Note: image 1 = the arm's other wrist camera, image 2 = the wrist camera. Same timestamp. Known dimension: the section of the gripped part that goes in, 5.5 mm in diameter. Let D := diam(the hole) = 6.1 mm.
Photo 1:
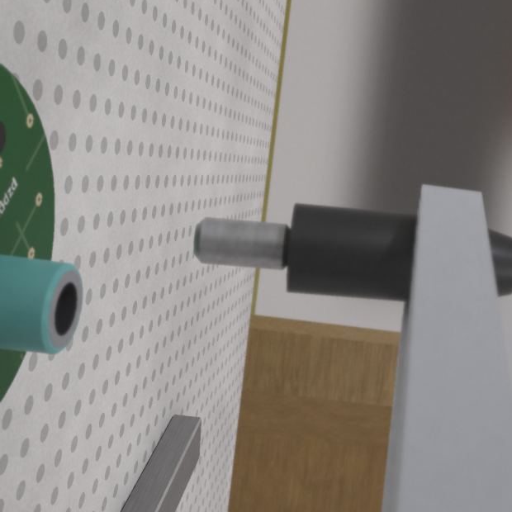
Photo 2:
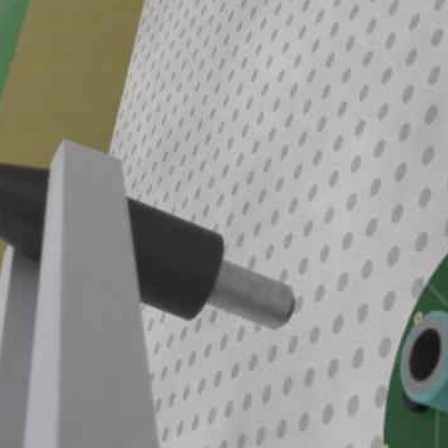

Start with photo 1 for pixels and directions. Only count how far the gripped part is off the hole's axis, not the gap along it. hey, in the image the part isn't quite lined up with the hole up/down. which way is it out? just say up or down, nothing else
up
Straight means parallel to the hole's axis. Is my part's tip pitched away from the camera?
No.
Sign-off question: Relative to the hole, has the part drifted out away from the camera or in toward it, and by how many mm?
Out away from the camera, 1.9 mm
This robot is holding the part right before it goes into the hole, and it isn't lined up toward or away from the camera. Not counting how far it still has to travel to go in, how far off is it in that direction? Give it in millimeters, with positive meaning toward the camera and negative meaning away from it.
-1.9 mm
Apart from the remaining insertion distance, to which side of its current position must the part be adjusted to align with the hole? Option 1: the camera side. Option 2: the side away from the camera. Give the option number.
1
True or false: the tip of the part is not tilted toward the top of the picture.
True
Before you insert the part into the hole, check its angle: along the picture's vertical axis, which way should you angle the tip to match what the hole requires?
Up
